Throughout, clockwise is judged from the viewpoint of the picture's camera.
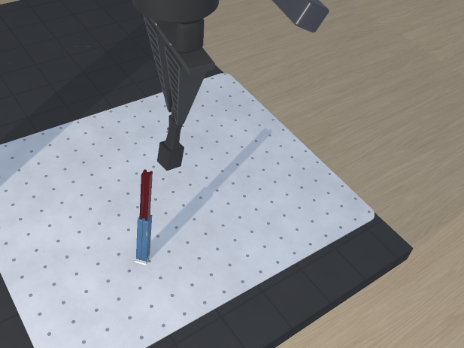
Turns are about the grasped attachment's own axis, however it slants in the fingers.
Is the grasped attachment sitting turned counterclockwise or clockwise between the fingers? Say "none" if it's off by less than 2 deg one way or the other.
Counterclockwise
